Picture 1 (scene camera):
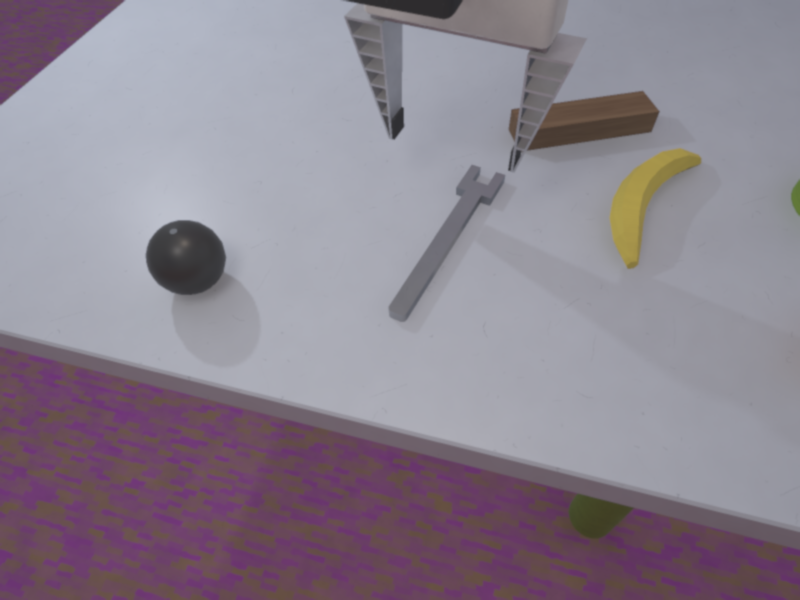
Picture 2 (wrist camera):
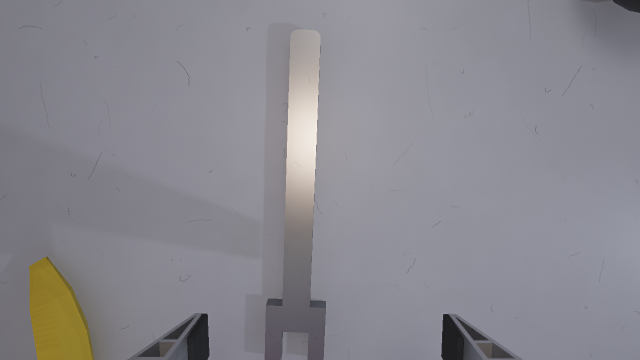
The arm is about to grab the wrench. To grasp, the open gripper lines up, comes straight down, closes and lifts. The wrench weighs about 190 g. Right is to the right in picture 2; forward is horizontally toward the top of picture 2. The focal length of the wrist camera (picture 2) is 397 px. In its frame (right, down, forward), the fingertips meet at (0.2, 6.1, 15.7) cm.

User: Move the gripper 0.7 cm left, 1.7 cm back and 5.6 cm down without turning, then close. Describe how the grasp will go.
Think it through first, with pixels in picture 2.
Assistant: Open fingertips: (227, 308) and (397, 308)
Their height above the table: 0.3 cm
Way in: clear.
The fingers overlap it by 0.6 cm from their tips.
Width at the pads: 3.1 cm
Once gripped, the pads press on it head-on.
Weight: about 190 g
Center of mass: (299, 220), 4.9 cm horizontally from the middle of where it's gripped
The pads can hold that.
Answer: It's held firmly, and lifts cleanly.
